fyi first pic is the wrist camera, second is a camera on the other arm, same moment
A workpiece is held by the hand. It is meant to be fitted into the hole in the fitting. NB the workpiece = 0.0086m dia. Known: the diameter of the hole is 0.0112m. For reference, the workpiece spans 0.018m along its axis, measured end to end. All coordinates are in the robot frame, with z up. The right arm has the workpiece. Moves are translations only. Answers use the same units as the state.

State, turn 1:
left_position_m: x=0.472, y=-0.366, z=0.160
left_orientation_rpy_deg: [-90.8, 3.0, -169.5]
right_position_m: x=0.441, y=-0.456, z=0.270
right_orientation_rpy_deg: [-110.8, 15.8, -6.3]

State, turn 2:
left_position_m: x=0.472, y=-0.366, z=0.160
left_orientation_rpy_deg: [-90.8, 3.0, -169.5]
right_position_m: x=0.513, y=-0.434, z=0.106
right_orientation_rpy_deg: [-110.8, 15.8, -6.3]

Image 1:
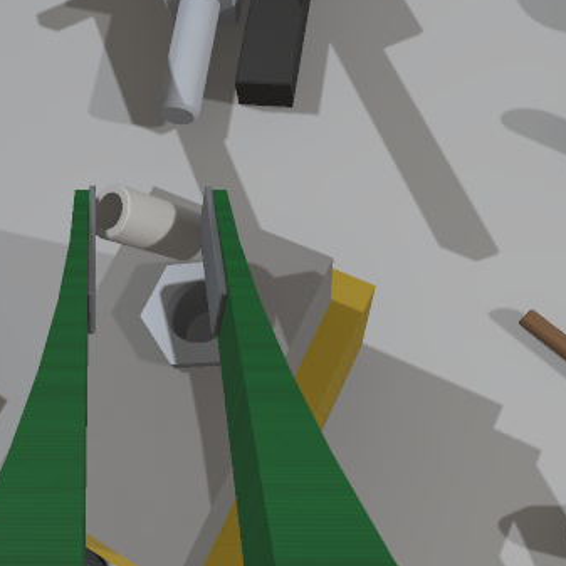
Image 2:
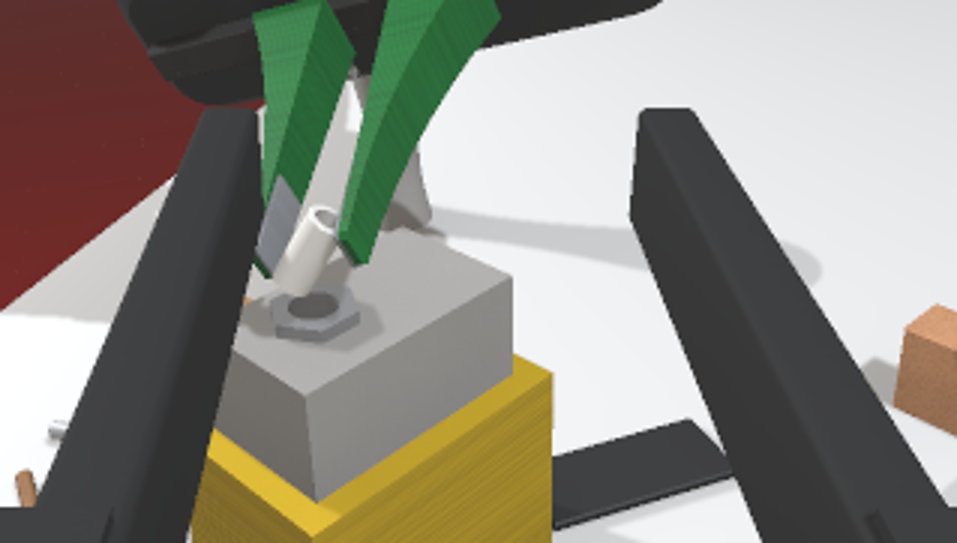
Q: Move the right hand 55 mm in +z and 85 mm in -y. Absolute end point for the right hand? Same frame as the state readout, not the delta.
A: x=0.513, y=-0.519, z=0.161
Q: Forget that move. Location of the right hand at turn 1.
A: x=0.441, y=-0.456, z=0.270
